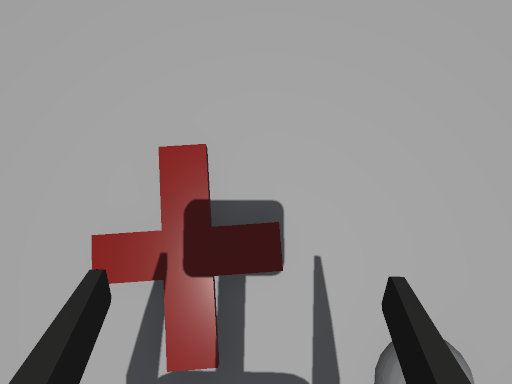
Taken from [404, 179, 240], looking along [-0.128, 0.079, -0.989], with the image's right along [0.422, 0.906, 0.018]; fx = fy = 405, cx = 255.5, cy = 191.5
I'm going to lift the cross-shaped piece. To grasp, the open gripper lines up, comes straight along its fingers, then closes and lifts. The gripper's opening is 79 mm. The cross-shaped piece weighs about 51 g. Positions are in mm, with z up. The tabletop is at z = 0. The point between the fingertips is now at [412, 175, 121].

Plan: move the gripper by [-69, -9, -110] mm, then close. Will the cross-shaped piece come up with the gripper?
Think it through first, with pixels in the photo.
Open fingertips: [114, 164] and [252, 168]
Their height above the table: 11 mm
Way in: clear.
The fingers overlap it by 4 mm from their tips.
Width at the pads: 27 mm
Once gripped, the pads press on it about 5° from head-on.
Weight: about 51 g
Center of mass: [188, 253]
The pads can hold that.
Answer: Yes
